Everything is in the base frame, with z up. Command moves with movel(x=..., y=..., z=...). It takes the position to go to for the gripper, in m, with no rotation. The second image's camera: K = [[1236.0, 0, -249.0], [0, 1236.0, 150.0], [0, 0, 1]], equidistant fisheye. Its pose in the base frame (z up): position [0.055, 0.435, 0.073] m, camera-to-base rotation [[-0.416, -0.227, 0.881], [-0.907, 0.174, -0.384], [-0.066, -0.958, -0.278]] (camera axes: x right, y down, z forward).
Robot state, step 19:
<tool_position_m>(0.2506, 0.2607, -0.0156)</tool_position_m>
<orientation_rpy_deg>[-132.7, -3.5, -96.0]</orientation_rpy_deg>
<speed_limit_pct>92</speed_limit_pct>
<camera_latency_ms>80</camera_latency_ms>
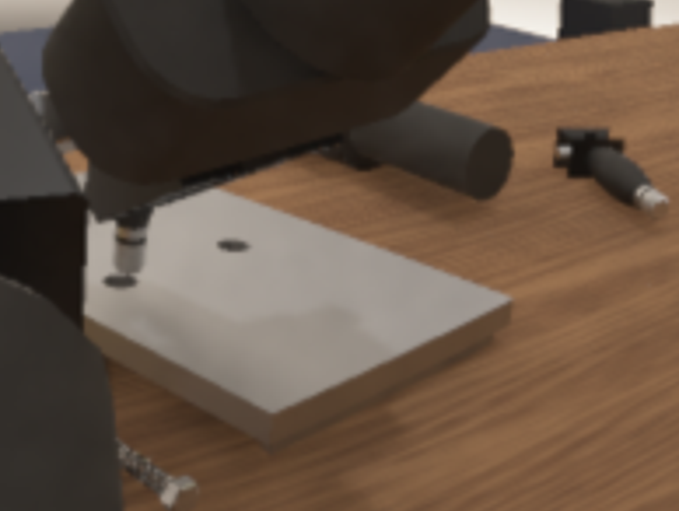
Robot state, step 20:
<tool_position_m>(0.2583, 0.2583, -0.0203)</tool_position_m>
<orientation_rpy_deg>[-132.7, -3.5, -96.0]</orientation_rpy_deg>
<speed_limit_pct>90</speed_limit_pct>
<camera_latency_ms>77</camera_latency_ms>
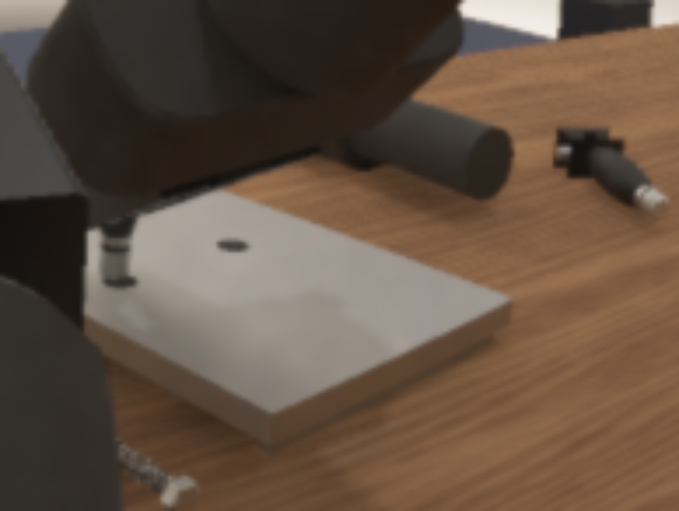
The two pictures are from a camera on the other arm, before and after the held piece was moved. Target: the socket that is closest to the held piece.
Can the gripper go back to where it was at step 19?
movel(x=0.2506, y=0.2607, z=-0.0156)

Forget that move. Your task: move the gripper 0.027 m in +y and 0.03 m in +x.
movel(x=0.2883, y=0.2853, z=-0.0203)
